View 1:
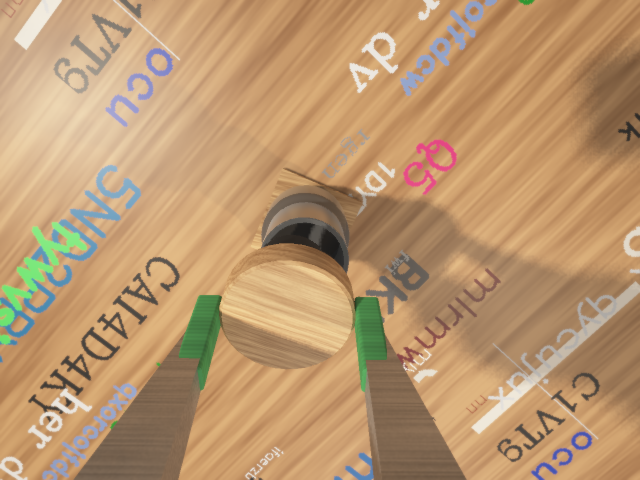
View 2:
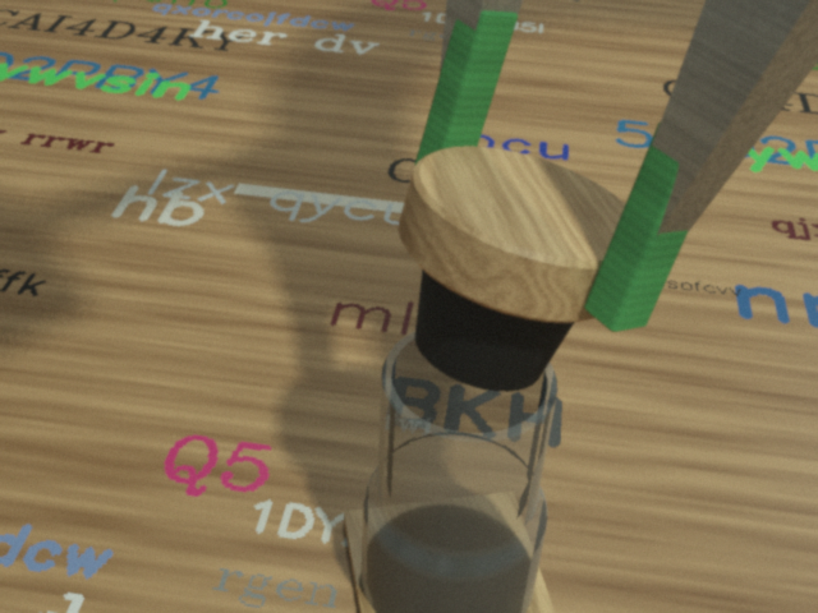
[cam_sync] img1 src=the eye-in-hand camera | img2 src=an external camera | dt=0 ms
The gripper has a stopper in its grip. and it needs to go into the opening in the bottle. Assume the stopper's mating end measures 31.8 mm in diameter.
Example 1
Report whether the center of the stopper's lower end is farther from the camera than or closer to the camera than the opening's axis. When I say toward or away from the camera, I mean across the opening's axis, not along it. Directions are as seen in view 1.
Closer
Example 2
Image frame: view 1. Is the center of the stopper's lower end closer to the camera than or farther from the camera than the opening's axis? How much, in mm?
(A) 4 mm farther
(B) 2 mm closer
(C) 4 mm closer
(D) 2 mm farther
B
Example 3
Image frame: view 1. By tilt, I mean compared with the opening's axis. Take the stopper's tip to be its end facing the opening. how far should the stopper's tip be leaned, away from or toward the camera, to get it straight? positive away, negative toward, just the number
+14°
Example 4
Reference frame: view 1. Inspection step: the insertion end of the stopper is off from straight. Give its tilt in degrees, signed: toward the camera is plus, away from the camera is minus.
14°
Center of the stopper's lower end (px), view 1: x=291, y=265
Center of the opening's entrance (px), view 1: x=304, y=261
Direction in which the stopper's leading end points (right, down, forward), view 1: [-0.01, -0.49, 0.87]
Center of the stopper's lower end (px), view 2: x=478, y=350
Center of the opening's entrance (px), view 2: x=469, y=376
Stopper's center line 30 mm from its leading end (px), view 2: x=525, y=219
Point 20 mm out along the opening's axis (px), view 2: x=477, y=302
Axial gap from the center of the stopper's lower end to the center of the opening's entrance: 12 mm
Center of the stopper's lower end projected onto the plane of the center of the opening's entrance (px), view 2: x=473, y=393
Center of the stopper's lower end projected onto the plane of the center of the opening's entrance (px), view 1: x=293, y=256
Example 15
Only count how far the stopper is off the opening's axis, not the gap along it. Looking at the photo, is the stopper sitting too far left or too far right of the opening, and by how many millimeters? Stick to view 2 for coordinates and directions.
Too far right, 1 mm
